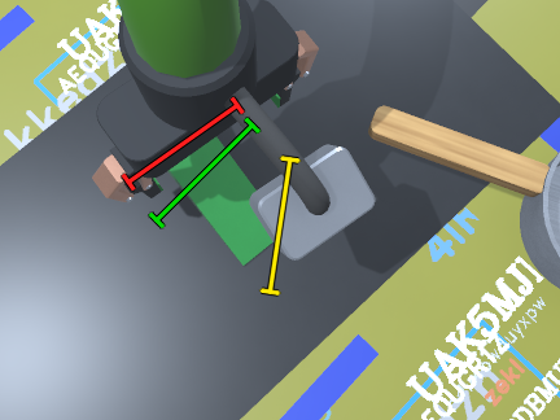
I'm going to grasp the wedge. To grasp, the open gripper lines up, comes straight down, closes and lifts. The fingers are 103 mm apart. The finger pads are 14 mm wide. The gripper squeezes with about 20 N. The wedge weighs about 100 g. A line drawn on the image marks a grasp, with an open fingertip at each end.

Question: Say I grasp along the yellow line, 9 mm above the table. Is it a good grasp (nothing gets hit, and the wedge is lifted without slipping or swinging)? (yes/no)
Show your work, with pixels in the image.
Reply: Open fingertips: (270, 291) and (290, 159)
Way in: clear.
The fingers overlap it by 1 mm from their tips.
They only catch its edge, so the first finger pushes it aside.
Answer: no
